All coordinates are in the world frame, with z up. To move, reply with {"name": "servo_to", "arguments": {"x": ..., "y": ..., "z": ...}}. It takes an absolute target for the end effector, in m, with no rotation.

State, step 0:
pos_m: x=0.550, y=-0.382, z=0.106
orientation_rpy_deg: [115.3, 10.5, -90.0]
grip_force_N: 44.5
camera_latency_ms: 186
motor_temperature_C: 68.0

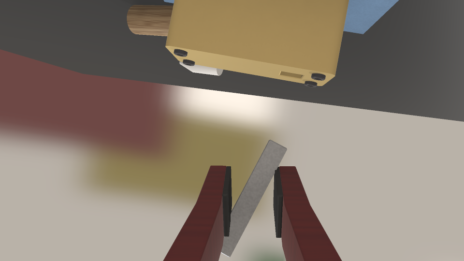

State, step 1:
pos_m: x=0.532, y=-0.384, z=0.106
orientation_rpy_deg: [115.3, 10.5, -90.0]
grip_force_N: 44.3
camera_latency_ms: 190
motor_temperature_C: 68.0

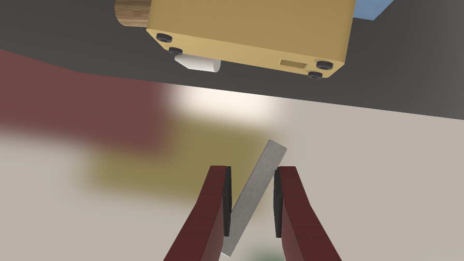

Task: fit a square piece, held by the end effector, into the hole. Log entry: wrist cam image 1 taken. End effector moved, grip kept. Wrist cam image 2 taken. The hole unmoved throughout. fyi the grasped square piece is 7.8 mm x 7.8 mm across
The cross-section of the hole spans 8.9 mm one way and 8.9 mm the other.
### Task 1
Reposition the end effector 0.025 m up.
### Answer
{"name": "servo_to", "arguments": {"x": 0.532, "y": -0.384, "z": 0.131}}
